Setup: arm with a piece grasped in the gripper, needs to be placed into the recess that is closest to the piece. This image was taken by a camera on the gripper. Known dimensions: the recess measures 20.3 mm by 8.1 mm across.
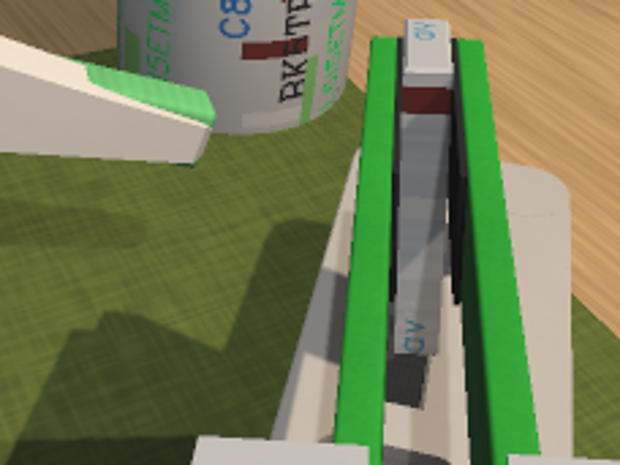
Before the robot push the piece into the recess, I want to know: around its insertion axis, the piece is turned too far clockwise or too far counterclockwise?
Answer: Too far counterclockwise

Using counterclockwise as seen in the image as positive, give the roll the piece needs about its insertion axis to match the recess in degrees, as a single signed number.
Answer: -6.3

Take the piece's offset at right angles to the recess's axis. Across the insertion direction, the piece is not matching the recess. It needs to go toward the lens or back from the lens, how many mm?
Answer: Toward the lens, 3.2 mm.

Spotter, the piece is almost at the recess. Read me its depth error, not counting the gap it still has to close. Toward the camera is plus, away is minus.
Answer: -3.2 mm

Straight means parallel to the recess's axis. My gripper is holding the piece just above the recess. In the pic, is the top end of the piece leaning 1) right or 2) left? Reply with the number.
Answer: 2

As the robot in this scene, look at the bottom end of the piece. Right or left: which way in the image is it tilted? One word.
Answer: right

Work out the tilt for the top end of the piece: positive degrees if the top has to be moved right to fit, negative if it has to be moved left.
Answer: +6.4°

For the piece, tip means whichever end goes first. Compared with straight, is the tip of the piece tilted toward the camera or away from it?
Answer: The tip is tilted 4.9° toward the camera.

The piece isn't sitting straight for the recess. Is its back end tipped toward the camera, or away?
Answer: Away

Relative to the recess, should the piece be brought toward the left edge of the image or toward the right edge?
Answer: It should be brought toward the left edge.
